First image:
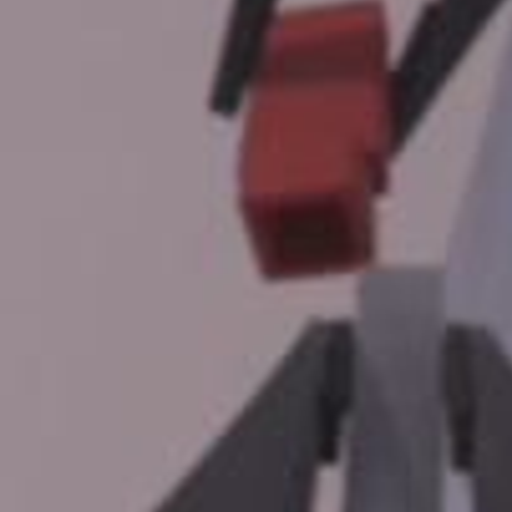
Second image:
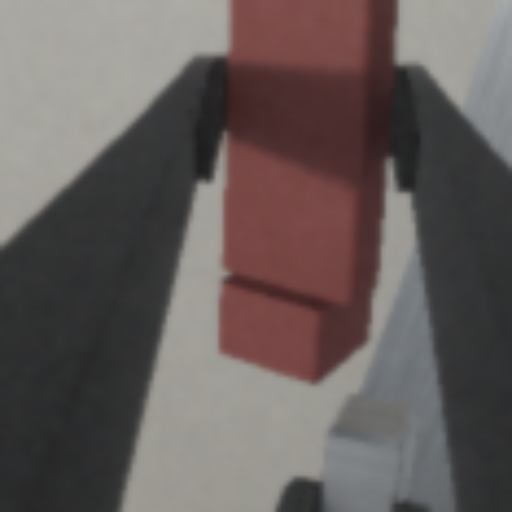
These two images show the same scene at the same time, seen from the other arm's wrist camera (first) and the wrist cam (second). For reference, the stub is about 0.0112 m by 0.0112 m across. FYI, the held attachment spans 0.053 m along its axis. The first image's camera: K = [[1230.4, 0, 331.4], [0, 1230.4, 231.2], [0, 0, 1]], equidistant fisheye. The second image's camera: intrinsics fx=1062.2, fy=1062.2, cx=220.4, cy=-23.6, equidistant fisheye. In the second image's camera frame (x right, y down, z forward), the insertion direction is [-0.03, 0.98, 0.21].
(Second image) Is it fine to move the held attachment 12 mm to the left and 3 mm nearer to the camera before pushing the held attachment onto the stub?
Not yet. That move goes the wrong way. Tilt the held attachment's back end 3° nearer to the camera, pivoting on its leading end. Turn it 11° anticlockwise, as seen from its back end. Shift the held attachment 12 mm to the right and 3 mm nearer to the camera. Then guide it straight on.

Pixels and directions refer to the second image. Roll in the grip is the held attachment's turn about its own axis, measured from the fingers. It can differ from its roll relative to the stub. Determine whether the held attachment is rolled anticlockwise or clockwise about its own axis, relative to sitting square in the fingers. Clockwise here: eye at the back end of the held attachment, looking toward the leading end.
clockwise
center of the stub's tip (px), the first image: (399,288)
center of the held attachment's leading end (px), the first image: (307,236)
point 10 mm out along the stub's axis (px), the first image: (401,234)
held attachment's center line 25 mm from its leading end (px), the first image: (316,124)
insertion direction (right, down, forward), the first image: [-0.06, 0.71, -0.70]
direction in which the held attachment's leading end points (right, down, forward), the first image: [-0.04, 0.67, -0.74]
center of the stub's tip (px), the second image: (374,414)
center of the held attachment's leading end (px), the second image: (294,347)
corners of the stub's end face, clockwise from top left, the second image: (352,390), (415,404), (399,440), (332,425)
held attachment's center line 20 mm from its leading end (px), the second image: (302,219)
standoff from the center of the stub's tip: 9 mm
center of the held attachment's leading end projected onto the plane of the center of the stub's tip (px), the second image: (291,396)
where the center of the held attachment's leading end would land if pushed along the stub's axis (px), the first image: (302,283)
